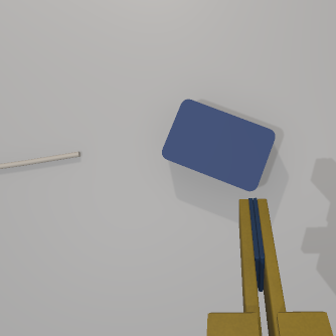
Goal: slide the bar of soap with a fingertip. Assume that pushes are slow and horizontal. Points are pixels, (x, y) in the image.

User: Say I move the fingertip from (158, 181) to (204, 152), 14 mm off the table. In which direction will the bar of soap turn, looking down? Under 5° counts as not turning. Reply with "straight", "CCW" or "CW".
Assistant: CW
